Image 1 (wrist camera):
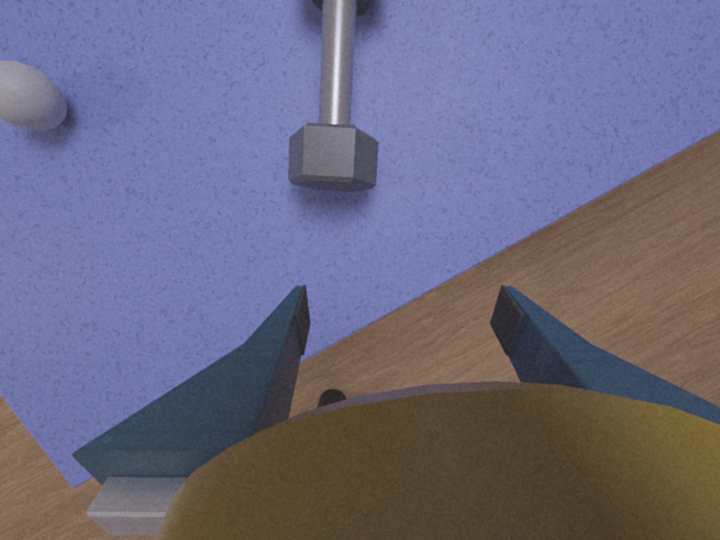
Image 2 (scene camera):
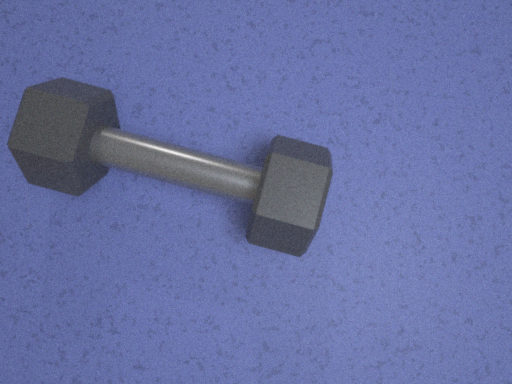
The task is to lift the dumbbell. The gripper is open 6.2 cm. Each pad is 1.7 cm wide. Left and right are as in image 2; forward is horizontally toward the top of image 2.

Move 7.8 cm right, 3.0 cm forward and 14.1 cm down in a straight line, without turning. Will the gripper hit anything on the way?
Yes
